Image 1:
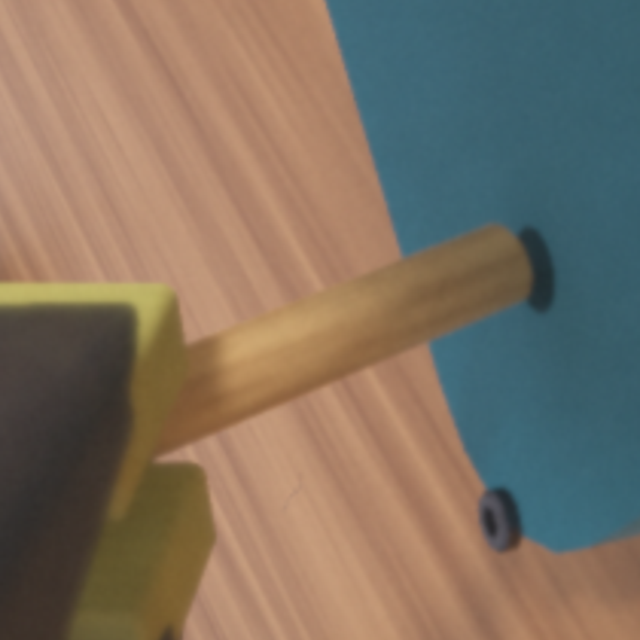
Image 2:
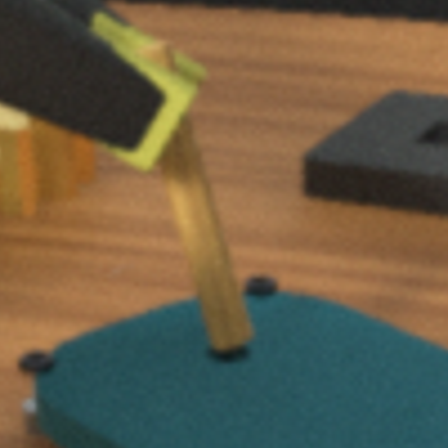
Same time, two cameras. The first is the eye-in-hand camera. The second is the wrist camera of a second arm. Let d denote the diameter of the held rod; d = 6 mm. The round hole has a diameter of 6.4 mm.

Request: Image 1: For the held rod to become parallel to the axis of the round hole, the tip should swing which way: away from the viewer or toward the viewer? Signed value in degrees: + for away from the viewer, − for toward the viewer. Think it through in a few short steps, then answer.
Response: If it were straight, the held rod would be seen about 66° from end-on
It's seen about 56° from end-on
Its tail end leans 66 - 56 = 10° toward the viewer, so its tip points away from the viewer
So: -10
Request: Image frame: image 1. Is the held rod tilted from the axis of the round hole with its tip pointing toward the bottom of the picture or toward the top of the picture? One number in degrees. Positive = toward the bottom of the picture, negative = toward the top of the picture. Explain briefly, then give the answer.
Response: Tip at [504, 263]
20 mm back along its center line: [271, 359]
If it were straight, that would be at [235, 309]
The difference has a component of 55.7 px toward the bottom of the picture
At about 15.11 px/mm, that's 55.7 / 15.11 = 3.7 mm
Its tail end leans asin(3.7 / 20) = 11° that way, so its tip points toward the top of the picture
So: -11
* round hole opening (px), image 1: [534, 270]
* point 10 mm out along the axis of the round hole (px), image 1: [406, 292]
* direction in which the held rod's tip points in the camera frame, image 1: [0.70, -0.37, 0.61]
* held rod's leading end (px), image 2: [232, 340]
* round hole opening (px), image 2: [228, 352]
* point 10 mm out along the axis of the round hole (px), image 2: [226, 286]
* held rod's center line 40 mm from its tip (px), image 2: [153, 65]
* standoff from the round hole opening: 2.1 mm
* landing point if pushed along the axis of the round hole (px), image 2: [233, 354]
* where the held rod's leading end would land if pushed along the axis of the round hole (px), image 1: [530, 259]
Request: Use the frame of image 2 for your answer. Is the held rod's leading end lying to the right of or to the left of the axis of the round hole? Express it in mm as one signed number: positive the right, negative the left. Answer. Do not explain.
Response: 0.6
